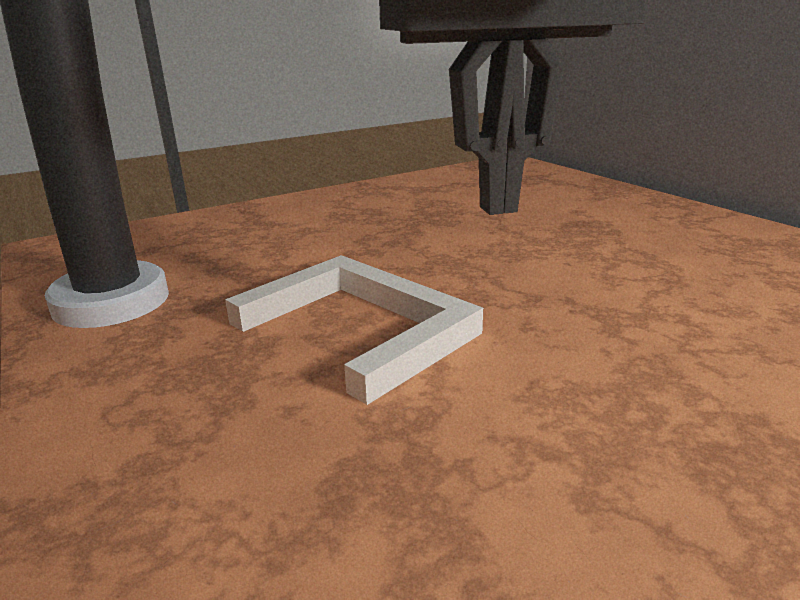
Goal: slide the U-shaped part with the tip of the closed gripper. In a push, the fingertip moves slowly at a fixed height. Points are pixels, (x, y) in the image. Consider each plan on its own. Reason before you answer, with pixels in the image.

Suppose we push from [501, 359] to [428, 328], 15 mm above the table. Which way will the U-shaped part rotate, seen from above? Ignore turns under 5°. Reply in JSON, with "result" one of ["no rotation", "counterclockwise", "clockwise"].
Center of mass: [367, 308]
Looking along the push, its line passes 1 mm right of the center of mass.
That leaves almost no lever to turn it.
Answer: {"result": "no rotation"}

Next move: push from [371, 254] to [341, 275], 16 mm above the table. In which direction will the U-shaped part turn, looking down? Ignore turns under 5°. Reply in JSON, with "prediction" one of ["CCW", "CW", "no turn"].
Center of mass: [367, 308]
Looking along the push, its line passes 44 mm right of the center of mass.
Pushing on the right turns it counterclockwise.
Answer: {"prediction": "CCW"}

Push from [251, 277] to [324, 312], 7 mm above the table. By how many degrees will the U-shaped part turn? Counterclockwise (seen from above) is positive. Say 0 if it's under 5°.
Center of mass: [367, 308]
Looking along the push, its line passes 21 mm right of the center of mass.
Pushing on the right turns it counterclockwise.
Answer: 8

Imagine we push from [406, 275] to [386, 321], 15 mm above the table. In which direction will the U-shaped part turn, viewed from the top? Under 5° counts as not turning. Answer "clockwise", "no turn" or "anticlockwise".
Center of mass: [367, 308]
Looking along the push, its line passes 20 mm left of the center of mass.
Pushing on the left turns it clockwise.
Answer: clockwise

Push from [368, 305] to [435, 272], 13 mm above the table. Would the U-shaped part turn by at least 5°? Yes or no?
Center of mass: [367, 308]
Looking along the push, its line passes 1 mm right of the center of mass.
That leaves almost no lever to turn it.
Answer: No
